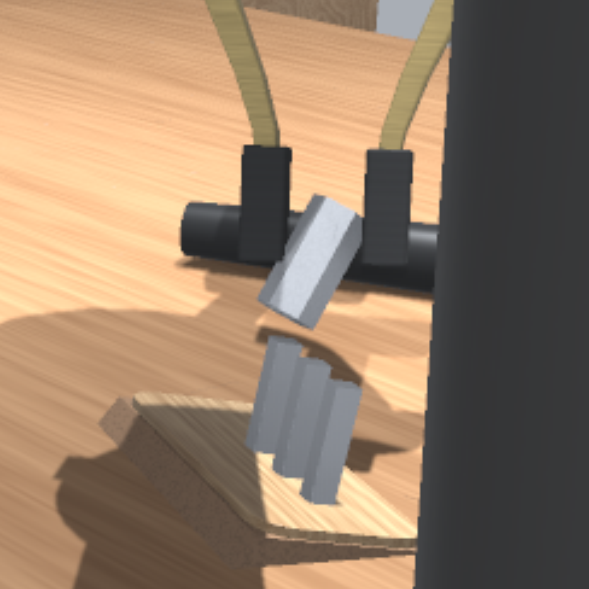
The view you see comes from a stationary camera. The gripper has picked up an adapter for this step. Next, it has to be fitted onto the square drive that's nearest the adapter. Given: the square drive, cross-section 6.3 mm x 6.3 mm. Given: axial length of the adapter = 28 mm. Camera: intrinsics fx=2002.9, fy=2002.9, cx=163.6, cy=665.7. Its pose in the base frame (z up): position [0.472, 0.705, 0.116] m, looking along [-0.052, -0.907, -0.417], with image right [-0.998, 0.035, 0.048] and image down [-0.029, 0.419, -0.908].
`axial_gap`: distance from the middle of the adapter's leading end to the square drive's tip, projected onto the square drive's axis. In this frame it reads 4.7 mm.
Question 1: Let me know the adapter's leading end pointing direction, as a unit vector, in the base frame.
[0.45, 0.24, -0.86]
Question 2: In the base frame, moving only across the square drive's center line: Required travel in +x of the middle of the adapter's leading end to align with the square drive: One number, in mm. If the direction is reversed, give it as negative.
-1.0
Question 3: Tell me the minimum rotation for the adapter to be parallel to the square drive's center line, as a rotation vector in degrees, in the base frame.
[-12, 18, -1]
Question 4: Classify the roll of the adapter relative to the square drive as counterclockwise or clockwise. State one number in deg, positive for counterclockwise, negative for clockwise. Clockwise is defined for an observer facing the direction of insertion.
-1
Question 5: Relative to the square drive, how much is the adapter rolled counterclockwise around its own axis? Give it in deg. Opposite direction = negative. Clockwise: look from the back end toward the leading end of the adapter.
-1
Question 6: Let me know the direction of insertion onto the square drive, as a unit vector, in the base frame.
[0.15, 0.04, -0.99]
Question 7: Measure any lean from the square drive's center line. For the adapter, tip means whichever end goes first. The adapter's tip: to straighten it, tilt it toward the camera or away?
Away, by 15°.
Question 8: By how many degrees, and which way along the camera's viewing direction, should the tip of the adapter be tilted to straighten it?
15° away from the camera
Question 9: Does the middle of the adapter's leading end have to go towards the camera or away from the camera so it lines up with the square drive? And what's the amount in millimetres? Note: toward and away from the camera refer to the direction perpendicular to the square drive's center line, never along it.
Can't tell exactly from this view: probably between 10.0 mm towards and 2.0 mm away. I'd look again from closer, or from another side.
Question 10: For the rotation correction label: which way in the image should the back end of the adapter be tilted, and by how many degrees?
Left, 16°
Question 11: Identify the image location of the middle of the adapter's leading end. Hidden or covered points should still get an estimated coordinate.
(284, 315)
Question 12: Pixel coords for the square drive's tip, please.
(286, 340)
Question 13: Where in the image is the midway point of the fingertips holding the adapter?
(323, 262)
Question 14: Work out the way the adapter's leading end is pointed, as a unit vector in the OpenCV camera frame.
[-0.48, 0.87, 0.12]
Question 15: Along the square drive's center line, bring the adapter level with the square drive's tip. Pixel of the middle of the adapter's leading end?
(280, 335)
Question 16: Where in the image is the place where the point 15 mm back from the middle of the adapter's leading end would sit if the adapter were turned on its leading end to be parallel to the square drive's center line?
(298, 252)
